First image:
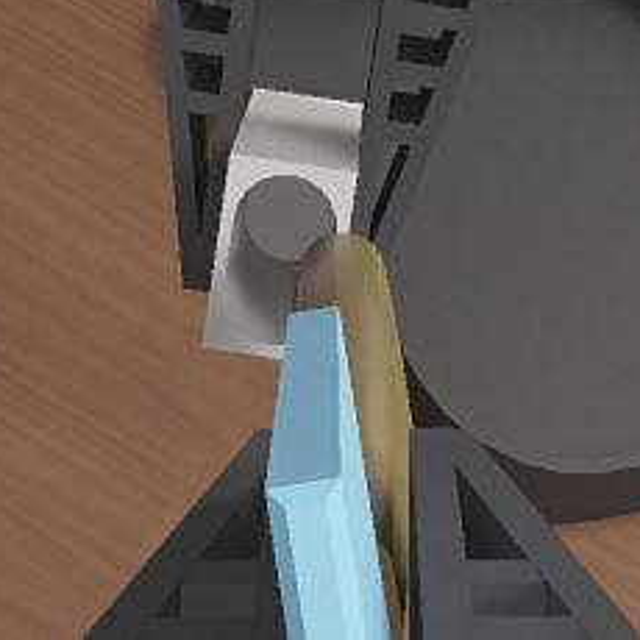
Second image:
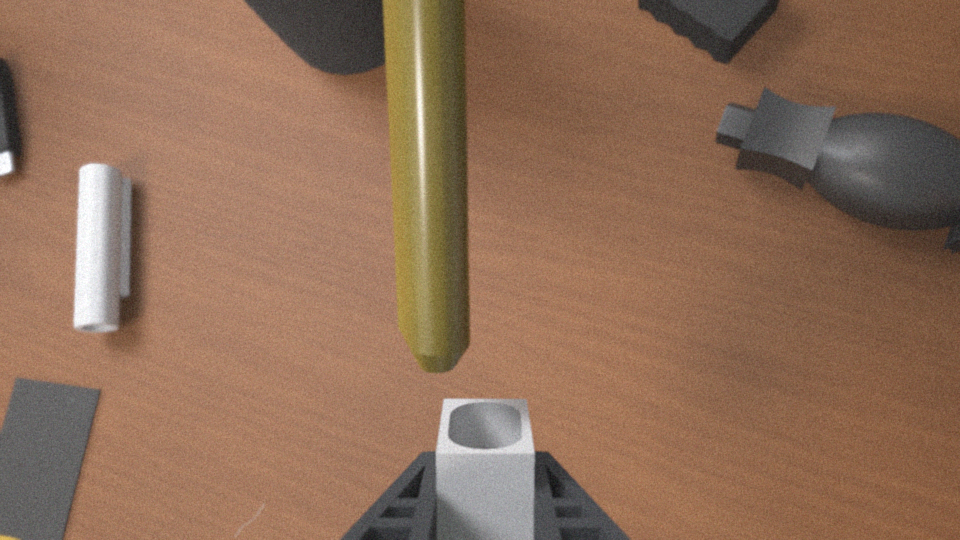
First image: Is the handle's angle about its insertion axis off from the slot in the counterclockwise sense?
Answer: Yes.

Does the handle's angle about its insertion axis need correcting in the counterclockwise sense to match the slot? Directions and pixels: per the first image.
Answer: No.

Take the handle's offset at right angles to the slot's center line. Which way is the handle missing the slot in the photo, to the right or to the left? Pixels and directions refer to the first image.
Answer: It's missing it to the right.

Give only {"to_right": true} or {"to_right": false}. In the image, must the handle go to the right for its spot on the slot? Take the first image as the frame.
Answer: {"to_right": false}

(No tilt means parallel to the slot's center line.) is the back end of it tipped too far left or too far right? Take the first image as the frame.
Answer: right

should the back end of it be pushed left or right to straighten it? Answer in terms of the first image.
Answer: left

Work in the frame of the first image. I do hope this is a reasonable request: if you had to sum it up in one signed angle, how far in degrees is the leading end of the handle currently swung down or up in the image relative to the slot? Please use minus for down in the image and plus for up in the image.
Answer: -7°

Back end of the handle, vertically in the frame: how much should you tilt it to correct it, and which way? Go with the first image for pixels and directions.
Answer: 7°, down

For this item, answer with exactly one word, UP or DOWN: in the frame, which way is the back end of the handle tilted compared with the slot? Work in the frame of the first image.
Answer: UP

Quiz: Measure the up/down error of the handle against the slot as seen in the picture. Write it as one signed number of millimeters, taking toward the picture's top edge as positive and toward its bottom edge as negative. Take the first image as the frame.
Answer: -2 mm

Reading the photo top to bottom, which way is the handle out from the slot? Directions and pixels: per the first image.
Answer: Toward the bottom

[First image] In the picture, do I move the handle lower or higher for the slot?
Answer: Move it higher in the picture.

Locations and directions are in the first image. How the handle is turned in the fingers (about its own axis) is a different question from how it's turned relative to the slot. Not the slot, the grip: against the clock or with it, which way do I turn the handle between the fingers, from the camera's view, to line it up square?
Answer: with

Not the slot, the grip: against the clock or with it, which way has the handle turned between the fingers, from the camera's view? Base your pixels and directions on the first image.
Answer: against

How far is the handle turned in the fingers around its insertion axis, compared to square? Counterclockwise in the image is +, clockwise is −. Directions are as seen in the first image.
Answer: 9°
